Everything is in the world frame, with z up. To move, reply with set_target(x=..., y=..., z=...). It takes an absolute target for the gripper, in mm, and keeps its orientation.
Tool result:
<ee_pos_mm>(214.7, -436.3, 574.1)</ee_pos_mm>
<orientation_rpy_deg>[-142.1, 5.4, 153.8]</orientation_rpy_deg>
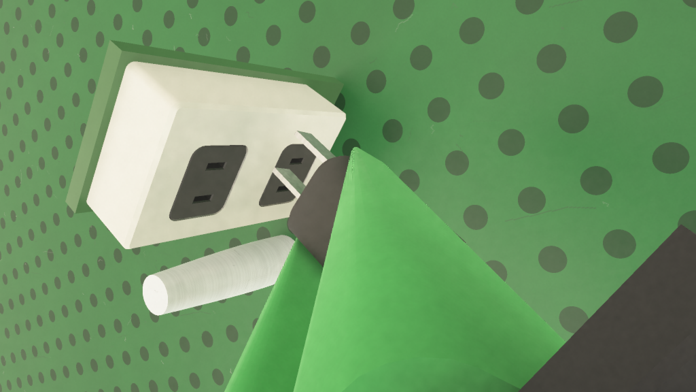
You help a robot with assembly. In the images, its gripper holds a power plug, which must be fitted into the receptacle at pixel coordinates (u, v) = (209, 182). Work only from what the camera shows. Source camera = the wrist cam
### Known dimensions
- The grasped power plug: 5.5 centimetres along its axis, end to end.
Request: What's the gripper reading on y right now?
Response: -436.3 mm
